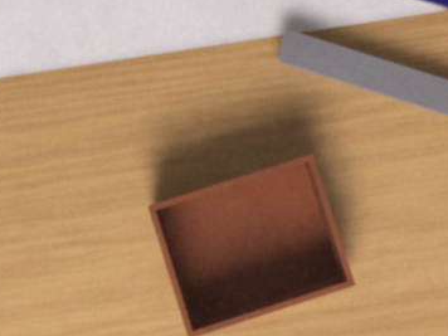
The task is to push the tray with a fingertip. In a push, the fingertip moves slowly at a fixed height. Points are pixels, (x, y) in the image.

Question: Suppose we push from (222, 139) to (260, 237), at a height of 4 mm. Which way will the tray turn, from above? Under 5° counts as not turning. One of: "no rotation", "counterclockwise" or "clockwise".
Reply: clockwise
